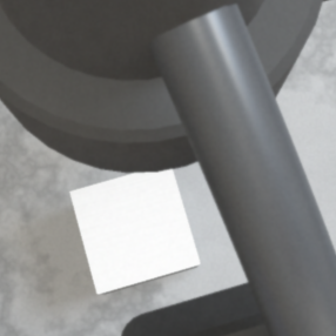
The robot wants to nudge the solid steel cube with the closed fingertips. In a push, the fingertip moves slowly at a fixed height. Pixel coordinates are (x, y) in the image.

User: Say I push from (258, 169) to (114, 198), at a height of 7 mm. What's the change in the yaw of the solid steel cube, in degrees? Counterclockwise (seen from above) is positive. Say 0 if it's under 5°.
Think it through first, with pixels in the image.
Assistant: In the image, it goes mostly left.
The center of mass is at (136, 231).
The push's line passes above the center of mass.
Pushing left, above the center of mass, turns it counterclockwise.
Answer: 56
